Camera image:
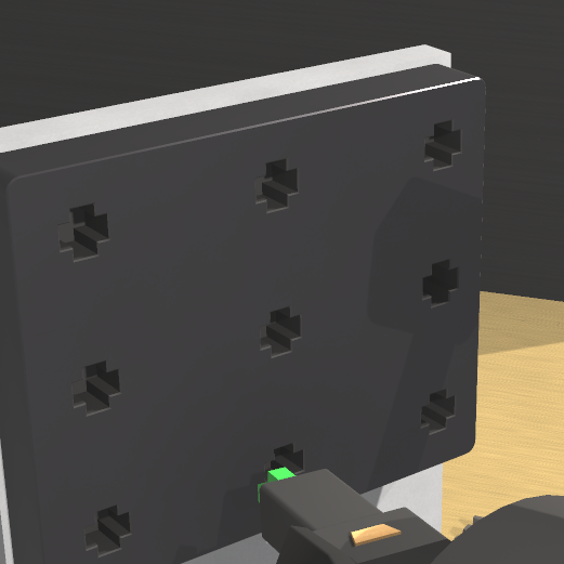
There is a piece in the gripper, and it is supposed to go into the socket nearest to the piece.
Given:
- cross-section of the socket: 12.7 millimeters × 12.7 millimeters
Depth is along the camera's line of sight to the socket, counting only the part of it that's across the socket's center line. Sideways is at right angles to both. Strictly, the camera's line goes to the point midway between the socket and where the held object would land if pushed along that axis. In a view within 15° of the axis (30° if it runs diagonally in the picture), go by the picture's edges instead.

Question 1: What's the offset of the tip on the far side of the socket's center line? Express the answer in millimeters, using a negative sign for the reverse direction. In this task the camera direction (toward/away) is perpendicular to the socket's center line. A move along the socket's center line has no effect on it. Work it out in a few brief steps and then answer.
Tip at [276, 487], socket at [284, 467]
Gap along the axis ≈ 9.3 mm
Pushed straight in, it lands at [256, 474]
Its miss has a component of 18.9 px closer to the camera
Scale that way ≈ 2.68 px/mm
Offset = 18.9 / 2.68 = 7.1 mm
Answer: -7.1

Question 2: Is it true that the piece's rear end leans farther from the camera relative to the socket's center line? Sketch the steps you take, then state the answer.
If it were straight, the piece would be seen about 44° from end-on
It's seen about 34° from end-on
Its rear end leans 44 - 34 = 10° closer to the camera, so its tip points farther from the camera
Answer: no

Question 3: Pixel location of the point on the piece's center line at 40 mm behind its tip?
[346, 546]

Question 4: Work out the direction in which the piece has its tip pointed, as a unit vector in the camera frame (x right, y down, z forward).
[-0.50, -0.30, 0.81]

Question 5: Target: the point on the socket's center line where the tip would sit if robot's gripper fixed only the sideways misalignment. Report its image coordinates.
[304, 480]
